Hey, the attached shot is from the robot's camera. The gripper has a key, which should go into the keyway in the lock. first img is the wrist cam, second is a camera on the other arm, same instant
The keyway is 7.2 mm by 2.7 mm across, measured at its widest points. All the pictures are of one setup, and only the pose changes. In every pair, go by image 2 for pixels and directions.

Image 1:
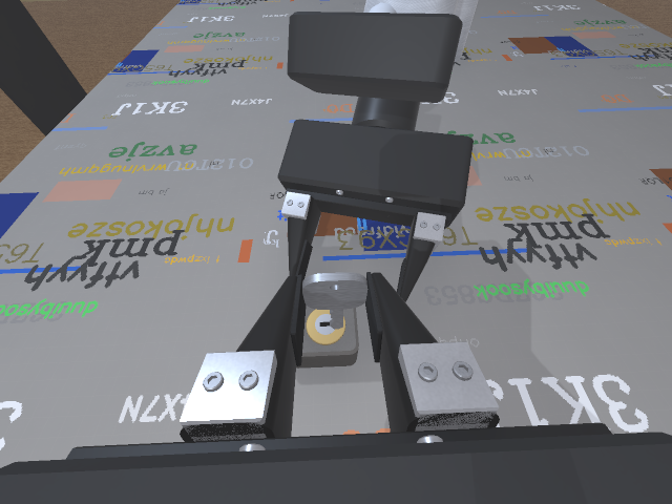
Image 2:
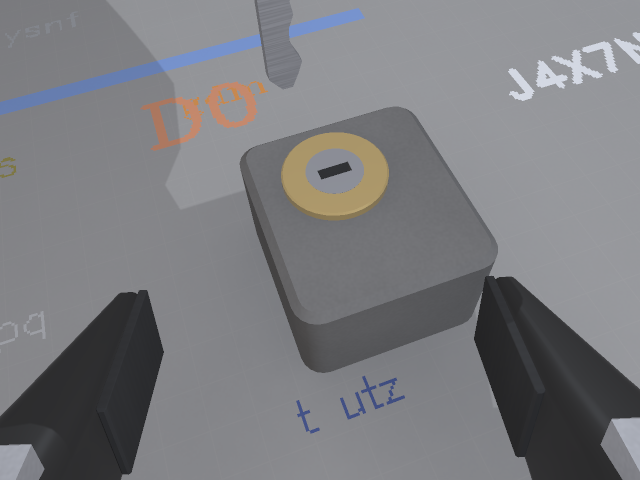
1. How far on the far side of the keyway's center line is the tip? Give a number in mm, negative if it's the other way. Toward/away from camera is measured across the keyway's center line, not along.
7.1
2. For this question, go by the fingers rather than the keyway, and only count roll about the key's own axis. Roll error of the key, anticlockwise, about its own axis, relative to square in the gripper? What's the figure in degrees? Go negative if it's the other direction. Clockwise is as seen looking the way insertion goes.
0
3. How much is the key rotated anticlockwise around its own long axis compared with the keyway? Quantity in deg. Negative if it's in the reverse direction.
0
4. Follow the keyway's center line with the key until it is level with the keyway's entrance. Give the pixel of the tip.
(294, 149)
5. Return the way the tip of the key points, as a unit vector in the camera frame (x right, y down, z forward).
[0.05, 0.55, 0.84]
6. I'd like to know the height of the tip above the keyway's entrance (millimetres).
19.0 mm

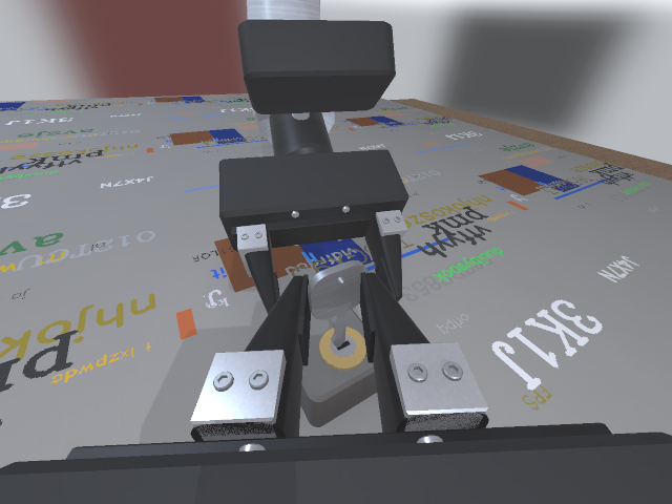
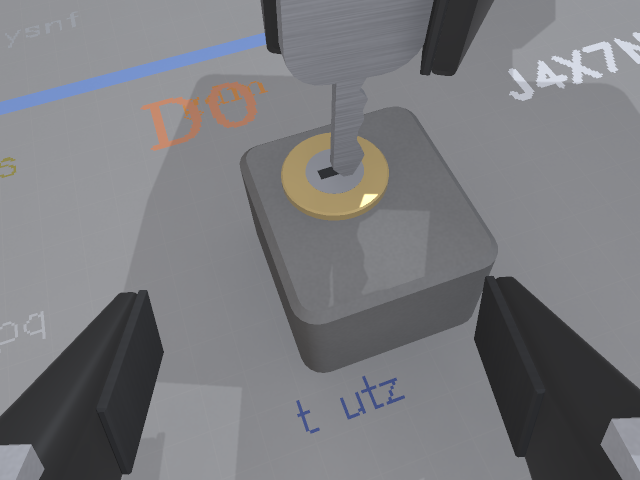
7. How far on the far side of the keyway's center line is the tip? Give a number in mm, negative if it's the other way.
-0.6
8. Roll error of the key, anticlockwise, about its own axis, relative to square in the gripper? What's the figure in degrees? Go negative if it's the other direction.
25
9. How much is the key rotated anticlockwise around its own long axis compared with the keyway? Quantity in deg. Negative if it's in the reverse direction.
-3
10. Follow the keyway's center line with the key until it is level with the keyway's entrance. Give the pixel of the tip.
(346, 172)
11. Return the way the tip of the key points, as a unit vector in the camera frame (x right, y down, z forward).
[0.00, 0.56, 0.83]
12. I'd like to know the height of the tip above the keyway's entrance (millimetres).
0.2 mm
